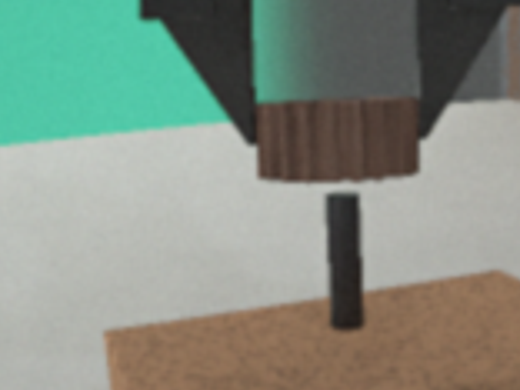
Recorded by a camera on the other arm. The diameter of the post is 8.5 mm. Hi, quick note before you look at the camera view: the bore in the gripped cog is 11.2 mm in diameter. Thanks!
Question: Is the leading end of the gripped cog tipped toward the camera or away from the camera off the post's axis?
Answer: Toward
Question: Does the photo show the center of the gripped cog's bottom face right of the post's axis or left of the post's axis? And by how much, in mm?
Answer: Left, 0.7 mm
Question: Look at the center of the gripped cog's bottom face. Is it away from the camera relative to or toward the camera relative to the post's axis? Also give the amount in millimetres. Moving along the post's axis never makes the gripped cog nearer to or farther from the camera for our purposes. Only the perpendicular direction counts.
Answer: Hard to tell from this view: probably between 15.0 mm toward and 3.0 mm away. A closer look or another angle would help.
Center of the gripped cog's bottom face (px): (338, 174)
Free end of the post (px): (342, 194)
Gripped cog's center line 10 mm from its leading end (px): (337, 131)
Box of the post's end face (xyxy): [324, 191, 360, 198]
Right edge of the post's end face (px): (360, 193)
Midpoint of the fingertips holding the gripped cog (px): (337, 141)
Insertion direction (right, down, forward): [0.03, 0.98, 0.22]
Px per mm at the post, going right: 4.2
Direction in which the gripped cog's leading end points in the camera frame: [0.03, 0.99, 0.16]
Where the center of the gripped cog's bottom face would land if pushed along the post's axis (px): (339, 198)
